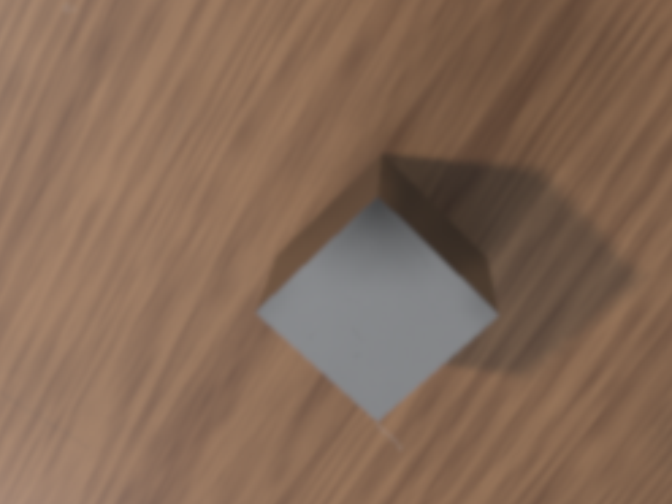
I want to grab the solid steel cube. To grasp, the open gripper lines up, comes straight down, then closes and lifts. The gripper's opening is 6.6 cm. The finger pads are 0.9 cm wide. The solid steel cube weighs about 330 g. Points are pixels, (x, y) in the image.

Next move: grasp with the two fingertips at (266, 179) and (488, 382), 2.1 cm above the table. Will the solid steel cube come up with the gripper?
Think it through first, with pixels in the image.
Way in: clear.
The fingers overlap it by 1.4 cm from their tips.
Width at the pads: 3.4 cm
Once gripped, the pads press on it head-on.
Weight: about 330 g
Center of mass: (379, 283), 0.1 cm horizontally from the middle of where it's gripped
The pads can hold that.
Answer: Yes
